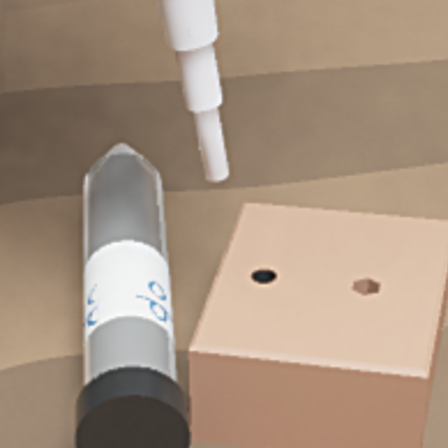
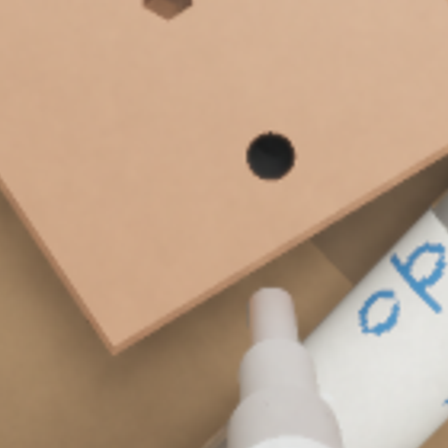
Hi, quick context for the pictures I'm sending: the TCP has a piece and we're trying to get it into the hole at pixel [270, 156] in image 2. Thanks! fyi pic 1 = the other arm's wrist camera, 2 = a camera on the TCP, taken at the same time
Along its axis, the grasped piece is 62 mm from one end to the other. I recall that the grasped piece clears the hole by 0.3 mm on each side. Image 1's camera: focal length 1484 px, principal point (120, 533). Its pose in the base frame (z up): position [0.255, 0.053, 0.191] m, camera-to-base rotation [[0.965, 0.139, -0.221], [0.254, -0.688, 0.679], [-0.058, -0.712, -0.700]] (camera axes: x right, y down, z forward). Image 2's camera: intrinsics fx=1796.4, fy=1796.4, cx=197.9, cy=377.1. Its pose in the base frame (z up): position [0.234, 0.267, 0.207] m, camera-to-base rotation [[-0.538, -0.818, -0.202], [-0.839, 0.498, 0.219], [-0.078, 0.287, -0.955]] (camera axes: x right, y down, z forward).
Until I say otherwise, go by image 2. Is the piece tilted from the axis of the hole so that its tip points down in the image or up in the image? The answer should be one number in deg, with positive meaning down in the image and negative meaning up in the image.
-7.8
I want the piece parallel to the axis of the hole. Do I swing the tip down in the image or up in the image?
Down
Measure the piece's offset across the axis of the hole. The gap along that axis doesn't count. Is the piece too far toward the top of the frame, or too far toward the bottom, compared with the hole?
Too far toward the bottom
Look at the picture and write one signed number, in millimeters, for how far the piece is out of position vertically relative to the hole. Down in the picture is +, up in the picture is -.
+11.6 mm
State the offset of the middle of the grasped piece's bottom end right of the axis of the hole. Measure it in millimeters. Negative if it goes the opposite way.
0.9
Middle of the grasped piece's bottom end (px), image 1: (217, 175)
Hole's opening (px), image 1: (263, 276)
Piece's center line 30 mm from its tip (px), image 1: (189, 24)
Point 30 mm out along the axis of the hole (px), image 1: (265, 137)
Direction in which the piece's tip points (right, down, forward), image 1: [0.21, 0.73, 0.65]
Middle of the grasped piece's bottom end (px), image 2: (270, 308)
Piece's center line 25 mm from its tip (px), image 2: (282, 422)
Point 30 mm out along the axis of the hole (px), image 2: (257, 214)
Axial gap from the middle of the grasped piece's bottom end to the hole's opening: 17.9 mm
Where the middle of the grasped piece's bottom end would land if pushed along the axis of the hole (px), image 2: (277, 265)
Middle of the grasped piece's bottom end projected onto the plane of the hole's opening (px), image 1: (218, 255)
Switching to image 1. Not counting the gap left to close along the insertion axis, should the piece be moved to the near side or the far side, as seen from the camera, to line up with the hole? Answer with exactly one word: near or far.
near
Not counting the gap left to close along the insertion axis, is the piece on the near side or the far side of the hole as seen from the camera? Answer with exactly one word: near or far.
far
